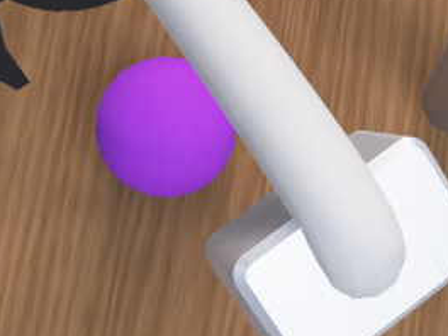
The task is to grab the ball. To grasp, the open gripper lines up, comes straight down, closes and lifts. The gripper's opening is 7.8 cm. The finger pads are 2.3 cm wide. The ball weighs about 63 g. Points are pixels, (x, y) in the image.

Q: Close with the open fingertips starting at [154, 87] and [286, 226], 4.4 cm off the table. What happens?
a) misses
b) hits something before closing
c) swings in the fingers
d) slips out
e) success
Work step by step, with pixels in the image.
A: Way in: a finger hits the ball at [140, 88].
Answer: b
